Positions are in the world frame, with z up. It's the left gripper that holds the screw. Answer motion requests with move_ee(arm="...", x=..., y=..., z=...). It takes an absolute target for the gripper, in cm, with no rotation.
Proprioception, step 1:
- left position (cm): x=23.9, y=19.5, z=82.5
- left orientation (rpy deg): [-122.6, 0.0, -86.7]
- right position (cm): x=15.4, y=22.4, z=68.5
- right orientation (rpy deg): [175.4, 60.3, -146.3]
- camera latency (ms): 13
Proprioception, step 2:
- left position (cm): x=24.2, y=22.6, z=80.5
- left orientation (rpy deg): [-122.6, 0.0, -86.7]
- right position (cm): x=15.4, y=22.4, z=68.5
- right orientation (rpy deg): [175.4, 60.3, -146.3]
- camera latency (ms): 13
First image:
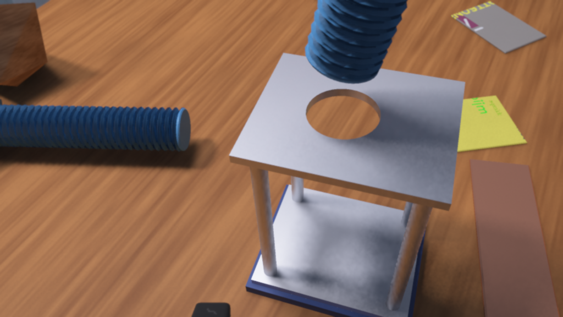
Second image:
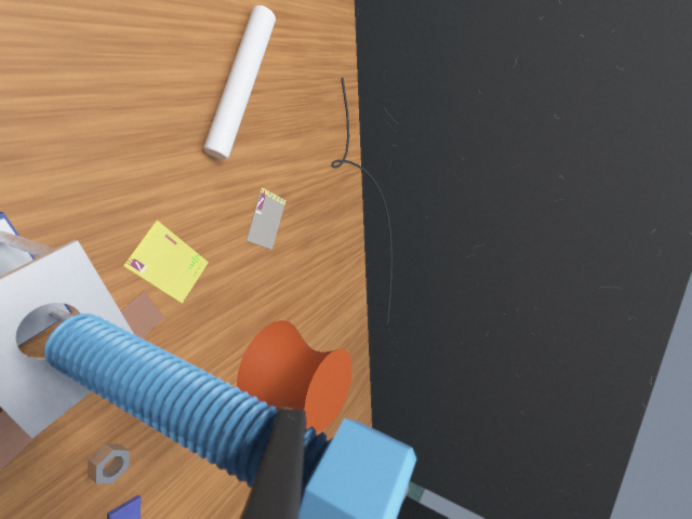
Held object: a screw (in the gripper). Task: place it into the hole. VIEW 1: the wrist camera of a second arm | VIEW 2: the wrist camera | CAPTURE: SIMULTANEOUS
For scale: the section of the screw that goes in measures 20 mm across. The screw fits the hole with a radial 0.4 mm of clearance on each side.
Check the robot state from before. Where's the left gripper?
x=24.2, y=22.6, z=80.5
